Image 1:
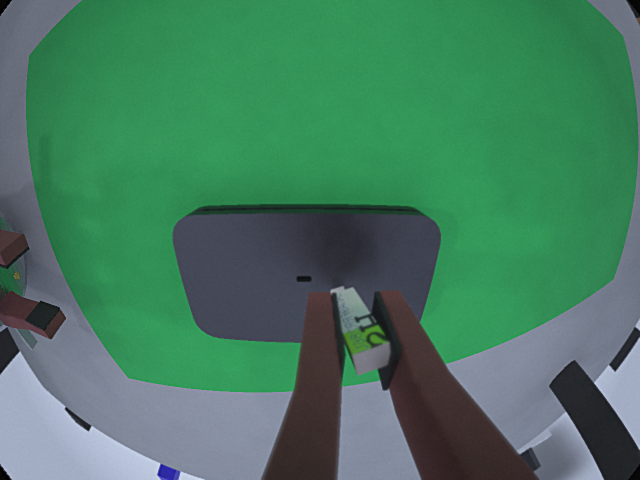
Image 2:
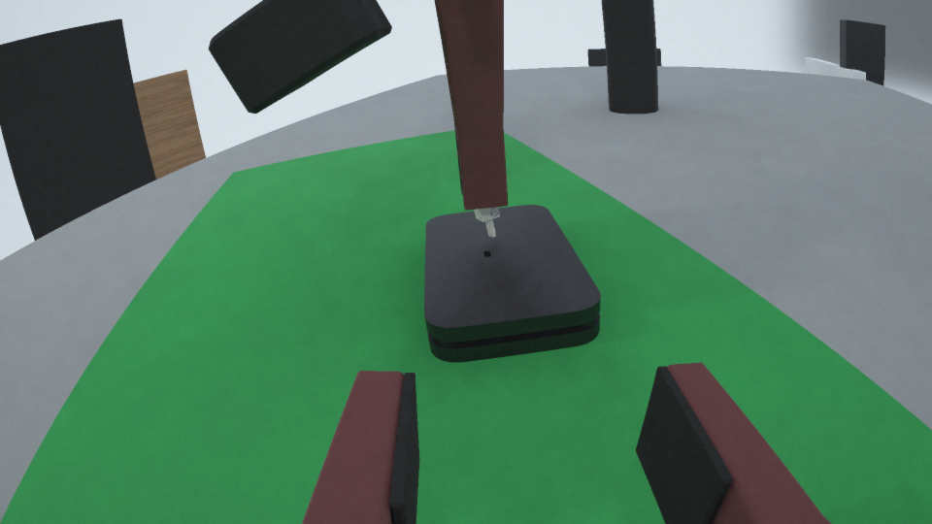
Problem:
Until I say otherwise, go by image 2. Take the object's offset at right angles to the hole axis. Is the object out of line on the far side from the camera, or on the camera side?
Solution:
On the far side from the camera, 10.4 mm.
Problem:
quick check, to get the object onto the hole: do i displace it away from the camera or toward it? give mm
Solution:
toward the camera, 10.4 mm
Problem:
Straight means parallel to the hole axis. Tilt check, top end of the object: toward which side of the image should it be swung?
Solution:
Right
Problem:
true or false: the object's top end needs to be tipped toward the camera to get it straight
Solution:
true
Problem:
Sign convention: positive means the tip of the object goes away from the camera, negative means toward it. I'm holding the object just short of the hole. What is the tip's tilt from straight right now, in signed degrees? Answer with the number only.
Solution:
-7
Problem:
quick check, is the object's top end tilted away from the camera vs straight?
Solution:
yes
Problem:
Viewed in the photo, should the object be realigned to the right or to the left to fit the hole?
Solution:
Left
